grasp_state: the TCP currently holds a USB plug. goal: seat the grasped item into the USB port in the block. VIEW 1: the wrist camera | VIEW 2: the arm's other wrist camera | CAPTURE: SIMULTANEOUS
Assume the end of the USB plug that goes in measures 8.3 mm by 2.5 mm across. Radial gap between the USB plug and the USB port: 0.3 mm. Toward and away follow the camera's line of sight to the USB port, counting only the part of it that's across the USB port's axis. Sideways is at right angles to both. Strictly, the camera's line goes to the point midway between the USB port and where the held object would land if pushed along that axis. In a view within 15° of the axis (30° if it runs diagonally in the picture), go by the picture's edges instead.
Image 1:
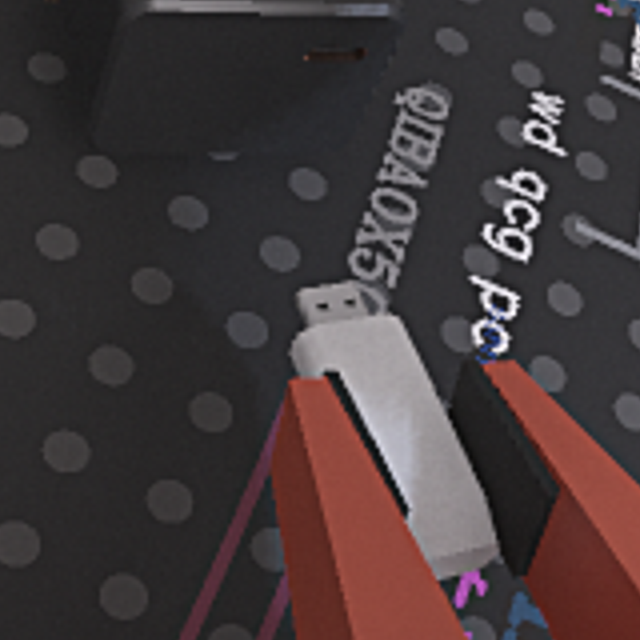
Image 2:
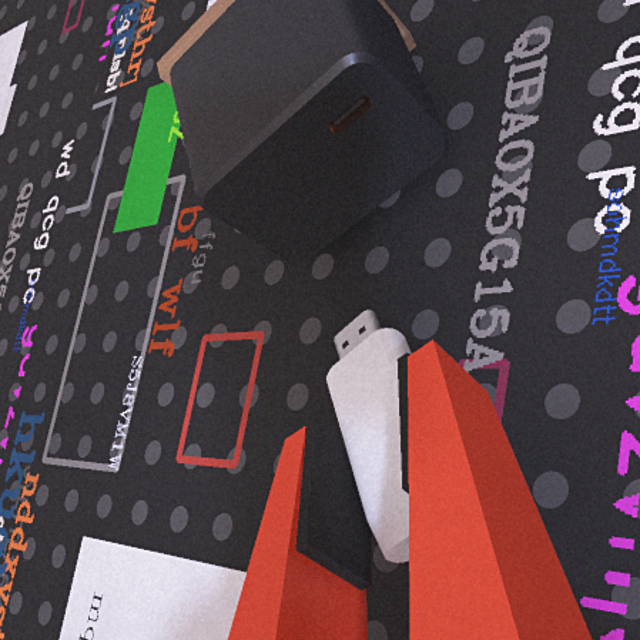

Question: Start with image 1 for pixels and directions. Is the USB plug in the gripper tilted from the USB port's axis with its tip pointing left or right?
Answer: left
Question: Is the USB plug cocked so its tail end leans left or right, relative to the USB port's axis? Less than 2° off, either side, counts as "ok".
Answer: right
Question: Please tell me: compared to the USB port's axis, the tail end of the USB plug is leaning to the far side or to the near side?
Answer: near side
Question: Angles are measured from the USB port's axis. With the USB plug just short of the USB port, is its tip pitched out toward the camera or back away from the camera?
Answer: Back away from the camera
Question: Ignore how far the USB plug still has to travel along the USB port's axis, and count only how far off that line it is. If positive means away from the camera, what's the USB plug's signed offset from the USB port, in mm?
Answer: -5.9 mm
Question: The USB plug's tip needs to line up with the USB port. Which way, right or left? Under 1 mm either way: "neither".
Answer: right
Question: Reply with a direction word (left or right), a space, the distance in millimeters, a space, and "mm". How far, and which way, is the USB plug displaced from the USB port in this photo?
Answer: left 10.4 mm
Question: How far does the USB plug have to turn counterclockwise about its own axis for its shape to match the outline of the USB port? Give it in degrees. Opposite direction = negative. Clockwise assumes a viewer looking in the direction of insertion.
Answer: -3
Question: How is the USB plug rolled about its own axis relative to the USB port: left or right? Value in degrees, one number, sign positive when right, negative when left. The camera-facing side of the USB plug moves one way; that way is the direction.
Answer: -3
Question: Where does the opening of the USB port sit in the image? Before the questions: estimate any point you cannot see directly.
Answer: [336, 54]
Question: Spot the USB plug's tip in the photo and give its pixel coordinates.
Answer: [324, 291]
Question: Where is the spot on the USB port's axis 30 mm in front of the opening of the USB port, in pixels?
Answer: [393, 230]
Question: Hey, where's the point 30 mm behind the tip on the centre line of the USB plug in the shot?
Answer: [415, 494]
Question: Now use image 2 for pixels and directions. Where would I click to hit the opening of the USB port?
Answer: [350, 115]
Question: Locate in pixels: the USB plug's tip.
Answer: [354, 326]
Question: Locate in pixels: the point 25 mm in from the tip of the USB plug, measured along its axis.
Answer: [395, 449]
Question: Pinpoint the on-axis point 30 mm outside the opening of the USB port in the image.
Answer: [398, 241]
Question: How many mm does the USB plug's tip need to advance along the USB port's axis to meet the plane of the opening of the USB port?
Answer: 38.9 mm
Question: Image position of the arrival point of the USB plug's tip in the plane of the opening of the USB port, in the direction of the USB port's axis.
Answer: [299, 157]
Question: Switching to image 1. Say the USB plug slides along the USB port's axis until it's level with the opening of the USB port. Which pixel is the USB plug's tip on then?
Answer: [257, 52]
